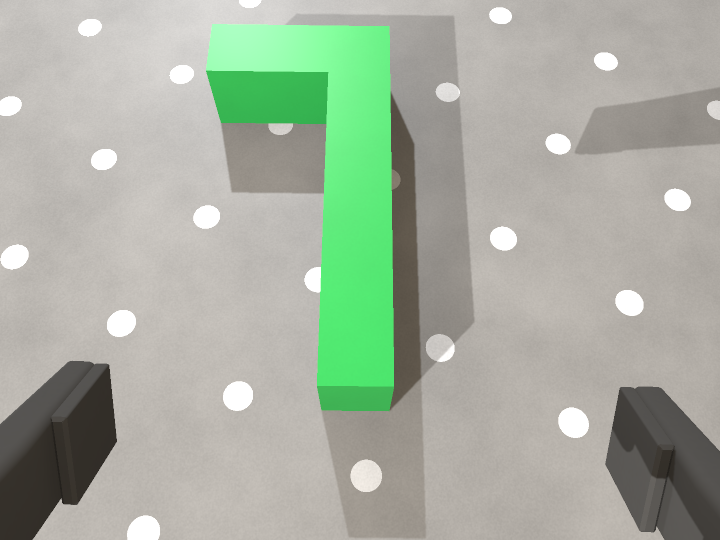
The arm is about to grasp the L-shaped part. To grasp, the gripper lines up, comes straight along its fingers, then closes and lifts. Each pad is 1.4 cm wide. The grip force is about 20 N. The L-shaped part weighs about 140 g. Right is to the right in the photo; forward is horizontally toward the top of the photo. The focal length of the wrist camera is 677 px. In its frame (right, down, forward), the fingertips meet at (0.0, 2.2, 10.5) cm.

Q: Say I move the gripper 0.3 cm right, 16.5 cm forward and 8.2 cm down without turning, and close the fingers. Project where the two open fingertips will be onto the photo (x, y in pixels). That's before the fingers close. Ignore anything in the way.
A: (262, 12) and (471, 20)

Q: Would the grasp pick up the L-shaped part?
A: No
